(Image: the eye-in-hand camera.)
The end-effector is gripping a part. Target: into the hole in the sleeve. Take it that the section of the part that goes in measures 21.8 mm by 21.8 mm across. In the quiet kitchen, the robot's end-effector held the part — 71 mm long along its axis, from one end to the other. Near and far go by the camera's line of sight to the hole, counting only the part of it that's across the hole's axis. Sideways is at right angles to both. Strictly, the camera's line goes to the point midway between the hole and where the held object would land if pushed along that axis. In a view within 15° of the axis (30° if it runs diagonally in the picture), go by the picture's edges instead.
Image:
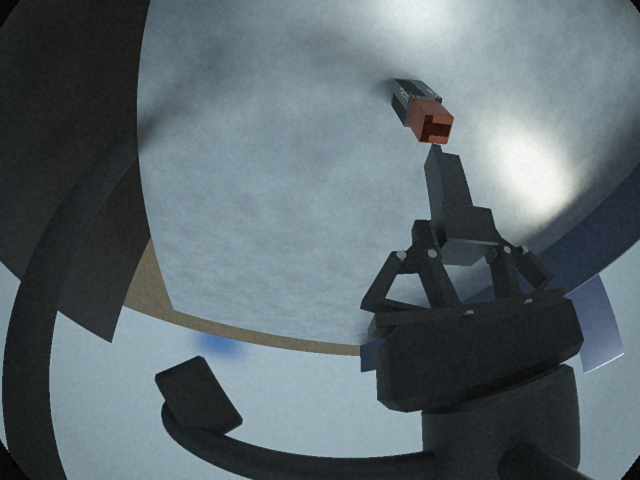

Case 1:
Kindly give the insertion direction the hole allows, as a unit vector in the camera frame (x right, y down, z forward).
[0.01, -0.78, 0.62]

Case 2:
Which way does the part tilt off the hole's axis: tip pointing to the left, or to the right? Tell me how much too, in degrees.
12.5° right

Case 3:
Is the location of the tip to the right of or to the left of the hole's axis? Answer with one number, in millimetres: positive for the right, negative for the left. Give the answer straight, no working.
-8.2

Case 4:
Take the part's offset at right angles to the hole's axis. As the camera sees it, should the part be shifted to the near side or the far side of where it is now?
the near side

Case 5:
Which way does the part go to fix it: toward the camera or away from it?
Toward the camera, 4.0 mm.

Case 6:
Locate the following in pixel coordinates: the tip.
[442, 157]

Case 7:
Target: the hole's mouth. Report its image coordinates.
[436, 129]

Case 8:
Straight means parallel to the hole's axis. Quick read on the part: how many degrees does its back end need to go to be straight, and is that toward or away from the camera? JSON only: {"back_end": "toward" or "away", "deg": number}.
{"back_end": "toward", "deg": 2.9}

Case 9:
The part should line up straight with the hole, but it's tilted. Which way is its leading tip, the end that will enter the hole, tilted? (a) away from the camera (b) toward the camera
b

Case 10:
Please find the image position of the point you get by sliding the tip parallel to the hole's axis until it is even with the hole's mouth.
[430, 138]

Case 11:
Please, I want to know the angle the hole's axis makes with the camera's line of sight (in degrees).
34.5

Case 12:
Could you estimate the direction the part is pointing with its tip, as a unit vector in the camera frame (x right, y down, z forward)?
[0.12, -0.88, 0.46]

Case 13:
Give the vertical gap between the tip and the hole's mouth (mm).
26.1
